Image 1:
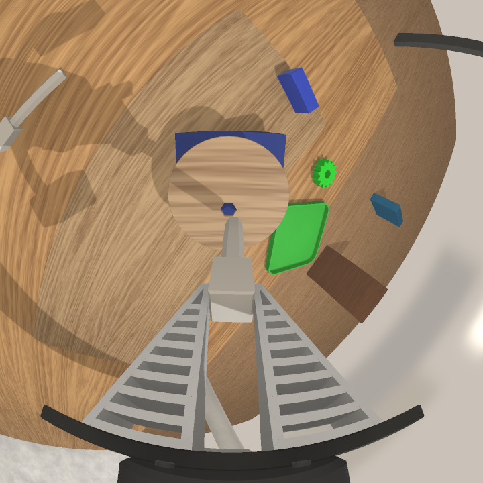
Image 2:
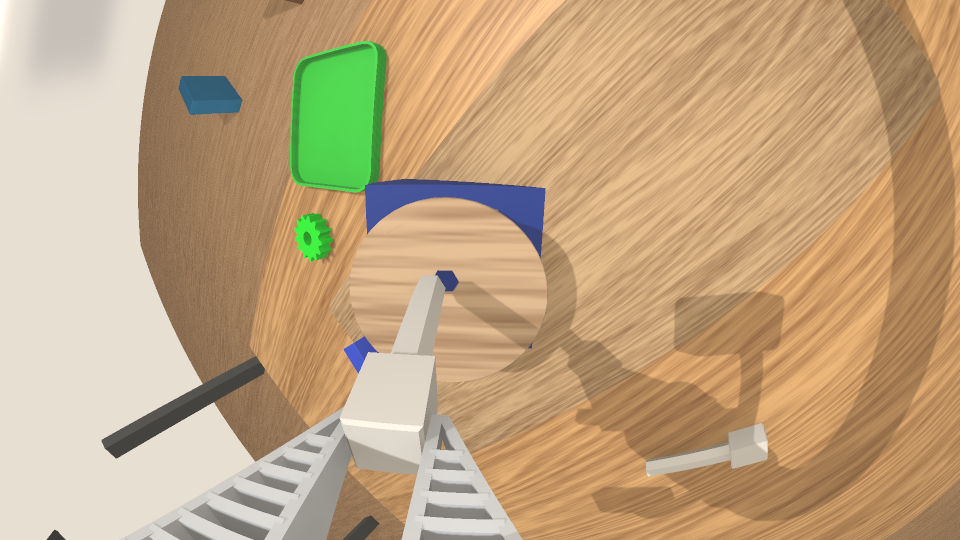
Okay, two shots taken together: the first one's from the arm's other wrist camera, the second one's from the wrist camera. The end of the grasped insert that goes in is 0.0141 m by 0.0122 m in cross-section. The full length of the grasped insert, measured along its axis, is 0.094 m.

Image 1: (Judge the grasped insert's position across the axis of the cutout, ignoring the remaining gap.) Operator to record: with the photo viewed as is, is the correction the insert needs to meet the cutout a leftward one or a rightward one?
Leftward
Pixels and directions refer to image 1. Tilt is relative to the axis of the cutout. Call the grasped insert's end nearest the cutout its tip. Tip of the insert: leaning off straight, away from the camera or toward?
Away
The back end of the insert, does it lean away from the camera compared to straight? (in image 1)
No
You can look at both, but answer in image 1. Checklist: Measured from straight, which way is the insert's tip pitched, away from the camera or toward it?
The tip is pitched 3° away from the camera.
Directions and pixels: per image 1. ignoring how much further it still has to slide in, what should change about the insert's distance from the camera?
make it closer
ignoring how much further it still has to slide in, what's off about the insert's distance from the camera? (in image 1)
it's too far
